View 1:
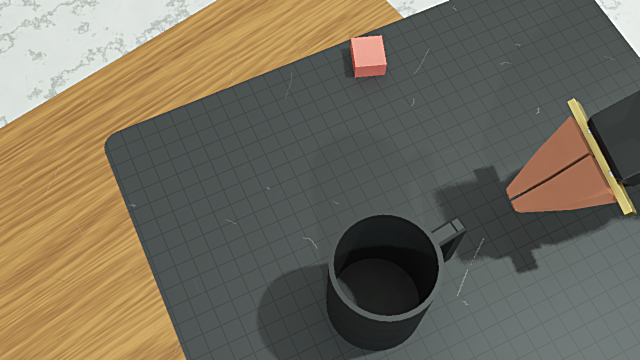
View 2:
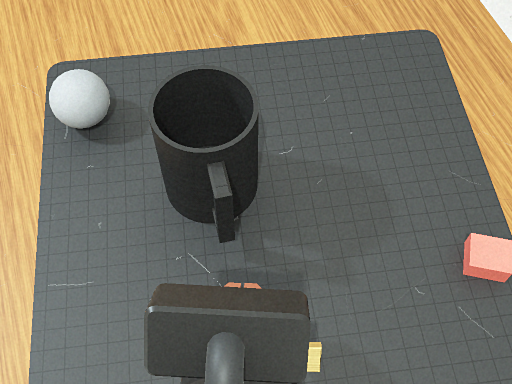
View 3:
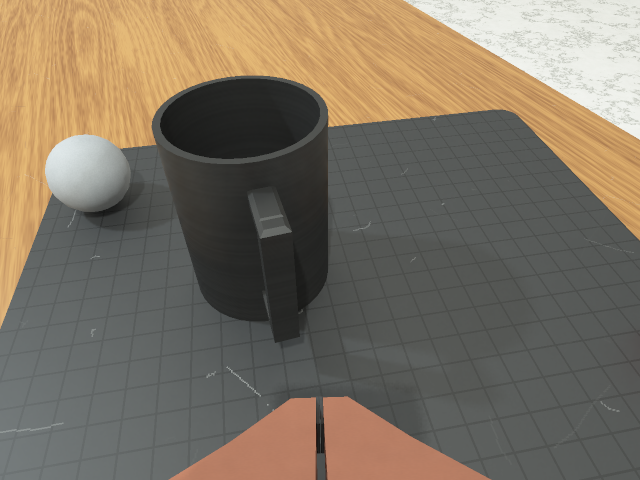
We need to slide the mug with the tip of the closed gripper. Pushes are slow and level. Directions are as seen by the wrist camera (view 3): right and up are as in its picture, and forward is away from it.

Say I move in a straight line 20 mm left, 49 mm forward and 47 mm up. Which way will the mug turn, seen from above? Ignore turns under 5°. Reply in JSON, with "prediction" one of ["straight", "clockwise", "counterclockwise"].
{"prediction": "straight"}

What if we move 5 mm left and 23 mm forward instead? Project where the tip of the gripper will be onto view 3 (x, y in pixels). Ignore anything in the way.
(307, 387)

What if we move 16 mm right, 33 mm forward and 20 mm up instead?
(358, 329)
